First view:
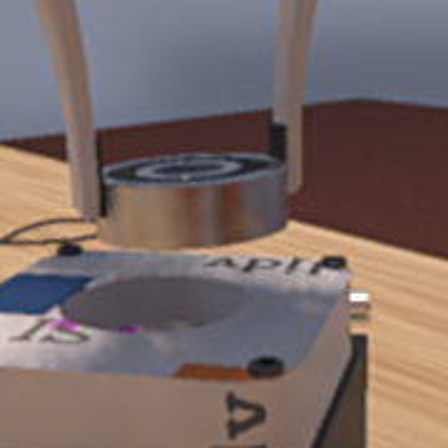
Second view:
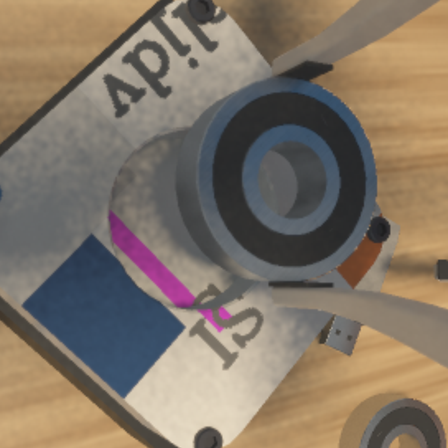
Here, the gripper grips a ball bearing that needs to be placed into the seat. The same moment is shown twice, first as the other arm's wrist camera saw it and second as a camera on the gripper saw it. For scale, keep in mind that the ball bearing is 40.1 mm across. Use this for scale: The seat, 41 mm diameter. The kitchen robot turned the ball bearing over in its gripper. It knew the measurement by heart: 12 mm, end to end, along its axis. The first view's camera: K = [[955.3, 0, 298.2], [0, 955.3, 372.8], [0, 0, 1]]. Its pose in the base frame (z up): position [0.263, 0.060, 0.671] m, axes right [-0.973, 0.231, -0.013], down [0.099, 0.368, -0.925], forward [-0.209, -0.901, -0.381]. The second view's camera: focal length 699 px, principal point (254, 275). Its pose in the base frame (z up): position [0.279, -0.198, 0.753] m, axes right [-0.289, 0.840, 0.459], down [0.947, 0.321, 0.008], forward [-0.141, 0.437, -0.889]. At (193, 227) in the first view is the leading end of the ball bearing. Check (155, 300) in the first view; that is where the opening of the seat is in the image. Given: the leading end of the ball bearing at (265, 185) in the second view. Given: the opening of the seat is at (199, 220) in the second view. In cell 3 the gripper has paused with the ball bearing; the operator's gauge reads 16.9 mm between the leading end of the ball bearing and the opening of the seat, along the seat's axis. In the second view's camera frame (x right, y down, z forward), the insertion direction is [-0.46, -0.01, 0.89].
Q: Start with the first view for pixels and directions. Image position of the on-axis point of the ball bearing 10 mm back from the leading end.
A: (189, 179)

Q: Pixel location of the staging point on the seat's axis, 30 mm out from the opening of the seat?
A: (144, 162)

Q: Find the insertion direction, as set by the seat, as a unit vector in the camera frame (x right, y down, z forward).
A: [0.01, 0.92, 0.38]

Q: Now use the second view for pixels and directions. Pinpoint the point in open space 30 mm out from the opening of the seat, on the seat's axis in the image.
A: (260, 210)

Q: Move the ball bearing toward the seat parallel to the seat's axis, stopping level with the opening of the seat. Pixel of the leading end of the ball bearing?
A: (231, 193)

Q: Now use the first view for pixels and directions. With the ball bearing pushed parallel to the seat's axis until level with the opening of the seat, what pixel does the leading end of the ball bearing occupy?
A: (198, 304)

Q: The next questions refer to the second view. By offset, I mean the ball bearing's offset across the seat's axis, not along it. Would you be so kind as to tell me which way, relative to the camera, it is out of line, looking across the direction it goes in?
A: Away from the camera

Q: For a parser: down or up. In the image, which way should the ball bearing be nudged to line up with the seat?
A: down

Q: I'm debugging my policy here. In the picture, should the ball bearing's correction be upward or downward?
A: Downward

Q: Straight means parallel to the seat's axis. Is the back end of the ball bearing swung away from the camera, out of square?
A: No

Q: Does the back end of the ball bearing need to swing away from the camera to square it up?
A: Yes

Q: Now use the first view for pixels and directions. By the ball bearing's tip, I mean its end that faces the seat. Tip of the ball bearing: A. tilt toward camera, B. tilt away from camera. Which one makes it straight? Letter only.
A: B

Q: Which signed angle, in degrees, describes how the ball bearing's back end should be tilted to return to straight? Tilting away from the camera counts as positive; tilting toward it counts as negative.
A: -2°
